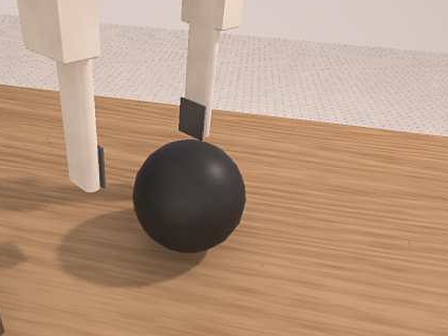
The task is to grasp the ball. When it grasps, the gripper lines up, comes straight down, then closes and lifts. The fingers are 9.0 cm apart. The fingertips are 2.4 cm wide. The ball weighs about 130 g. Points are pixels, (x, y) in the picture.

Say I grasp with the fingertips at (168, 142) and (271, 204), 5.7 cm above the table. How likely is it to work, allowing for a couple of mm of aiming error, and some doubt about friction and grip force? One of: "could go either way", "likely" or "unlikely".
could go either way
